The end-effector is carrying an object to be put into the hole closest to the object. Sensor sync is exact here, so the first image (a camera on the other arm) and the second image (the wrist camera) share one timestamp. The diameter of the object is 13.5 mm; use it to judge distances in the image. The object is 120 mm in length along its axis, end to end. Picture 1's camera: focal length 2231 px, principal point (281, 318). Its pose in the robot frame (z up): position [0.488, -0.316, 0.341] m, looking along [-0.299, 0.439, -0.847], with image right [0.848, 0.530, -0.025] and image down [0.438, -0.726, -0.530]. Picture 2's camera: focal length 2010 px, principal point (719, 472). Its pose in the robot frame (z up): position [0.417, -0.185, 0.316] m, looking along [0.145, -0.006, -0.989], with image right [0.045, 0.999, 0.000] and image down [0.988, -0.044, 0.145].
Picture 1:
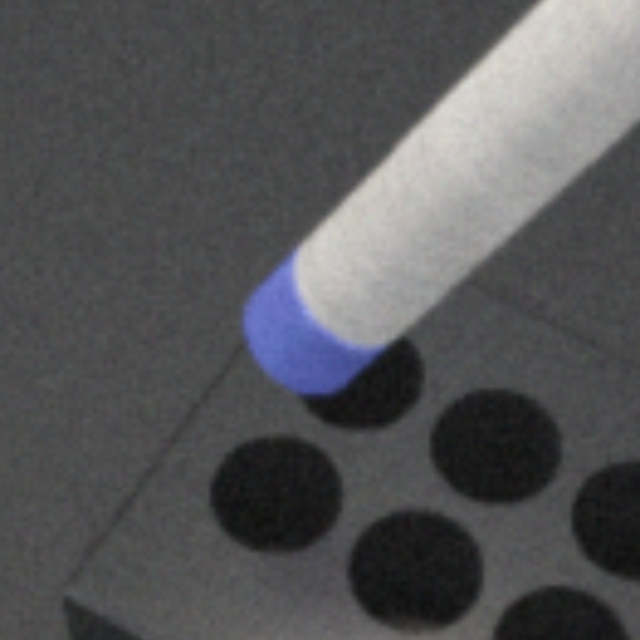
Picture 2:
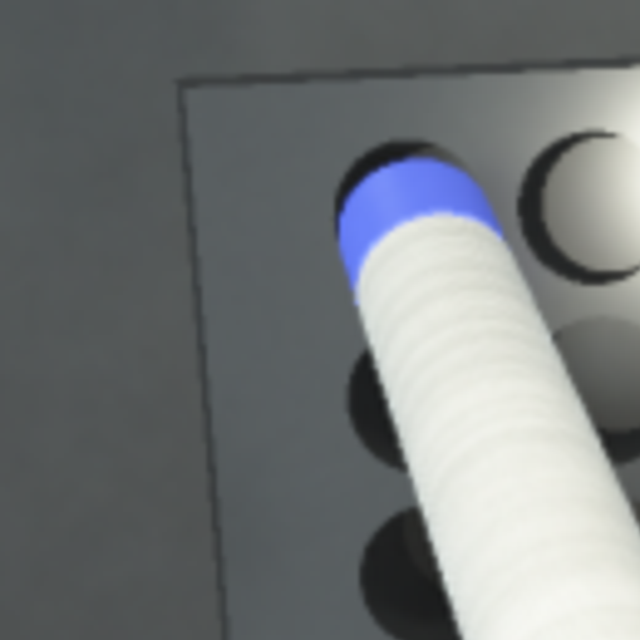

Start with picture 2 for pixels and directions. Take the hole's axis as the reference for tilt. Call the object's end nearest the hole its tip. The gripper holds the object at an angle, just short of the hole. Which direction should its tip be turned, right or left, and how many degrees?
Right, 16.8 degrees
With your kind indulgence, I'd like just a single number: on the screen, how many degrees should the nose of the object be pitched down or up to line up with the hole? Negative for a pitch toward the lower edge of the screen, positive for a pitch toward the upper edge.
-24.2°
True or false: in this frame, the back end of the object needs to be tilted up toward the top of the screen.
True
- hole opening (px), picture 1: (276, 493)
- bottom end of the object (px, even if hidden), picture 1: (296, 341)
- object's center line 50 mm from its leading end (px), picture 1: (565, 83)
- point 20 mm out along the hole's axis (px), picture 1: (271, 408)
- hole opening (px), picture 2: (410, 216)
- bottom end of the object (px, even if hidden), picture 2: (414, 226)
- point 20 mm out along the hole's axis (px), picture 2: (377, 221)
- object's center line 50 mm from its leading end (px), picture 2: (537, 544)
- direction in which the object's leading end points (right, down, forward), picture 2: [-0.29, -0.53, 0.80]
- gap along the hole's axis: 28 mm
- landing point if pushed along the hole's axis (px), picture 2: (455, 219)
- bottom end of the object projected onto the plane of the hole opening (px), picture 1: (300, 466)
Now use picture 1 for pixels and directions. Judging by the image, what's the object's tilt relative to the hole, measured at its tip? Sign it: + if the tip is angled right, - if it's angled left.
-30.1°
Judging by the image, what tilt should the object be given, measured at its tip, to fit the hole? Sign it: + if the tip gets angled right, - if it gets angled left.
30.1°
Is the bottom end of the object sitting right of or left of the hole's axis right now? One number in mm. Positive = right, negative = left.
3
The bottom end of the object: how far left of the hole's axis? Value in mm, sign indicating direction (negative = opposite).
-3
